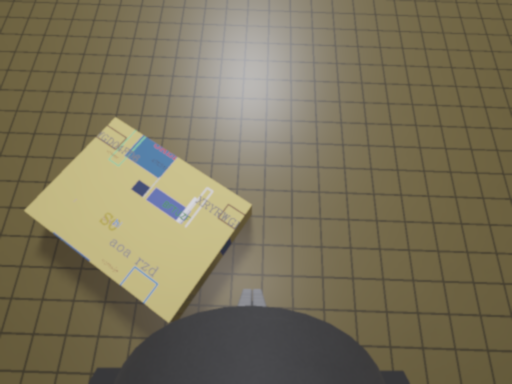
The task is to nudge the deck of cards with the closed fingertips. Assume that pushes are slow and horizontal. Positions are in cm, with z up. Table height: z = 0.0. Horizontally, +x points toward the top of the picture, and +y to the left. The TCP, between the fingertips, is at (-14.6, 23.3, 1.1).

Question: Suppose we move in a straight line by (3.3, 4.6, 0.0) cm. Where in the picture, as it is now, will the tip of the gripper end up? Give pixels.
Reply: (159, 223)

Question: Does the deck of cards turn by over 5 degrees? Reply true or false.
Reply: false
